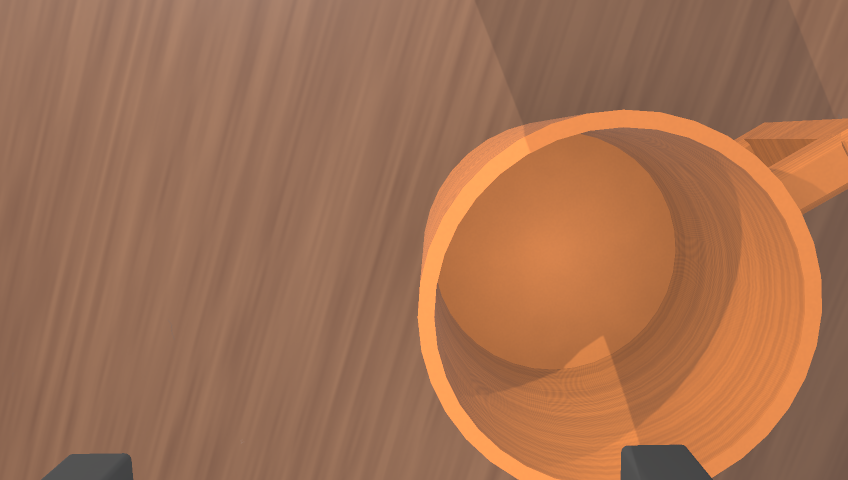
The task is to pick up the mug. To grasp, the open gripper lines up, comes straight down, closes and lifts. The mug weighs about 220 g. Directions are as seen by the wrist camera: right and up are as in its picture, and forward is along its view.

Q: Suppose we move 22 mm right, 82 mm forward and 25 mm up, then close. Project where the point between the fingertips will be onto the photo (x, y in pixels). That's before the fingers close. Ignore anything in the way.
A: (477, 280)

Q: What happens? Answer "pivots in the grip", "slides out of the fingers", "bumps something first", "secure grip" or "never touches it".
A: secure grip
